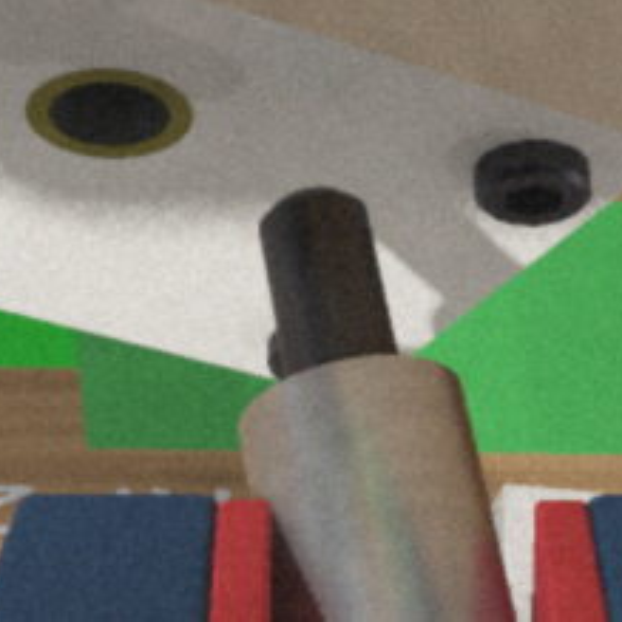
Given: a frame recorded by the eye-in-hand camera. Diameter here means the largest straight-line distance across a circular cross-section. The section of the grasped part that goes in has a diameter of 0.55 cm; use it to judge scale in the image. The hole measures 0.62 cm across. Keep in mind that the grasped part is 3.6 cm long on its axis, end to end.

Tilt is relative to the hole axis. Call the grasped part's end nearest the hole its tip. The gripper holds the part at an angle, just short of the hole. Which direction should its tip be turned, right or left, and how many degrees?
Right, 10 degrees

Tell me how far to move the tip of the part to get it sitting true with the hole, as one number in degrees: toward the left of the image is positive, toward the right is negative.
-10°

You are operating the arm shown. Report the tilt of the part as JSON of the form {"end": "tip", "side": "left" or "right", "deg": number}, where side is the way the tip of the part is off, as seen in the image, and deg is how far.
{"end": "tip", "side": "left", "deg": 10}

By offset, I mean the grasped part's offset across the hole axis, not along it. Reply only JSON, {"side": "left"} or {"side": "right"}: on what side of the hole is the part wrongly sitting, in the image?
{"side": "right"}

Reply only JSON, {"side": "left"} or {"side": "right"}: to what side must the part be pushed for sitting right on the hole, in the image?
{"side": "left"}

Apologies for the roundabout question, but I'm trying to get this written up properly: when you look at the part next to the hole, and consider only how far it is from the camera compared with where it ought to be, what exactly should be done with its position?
Move it farther from the camera

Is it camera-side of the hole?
Yes.
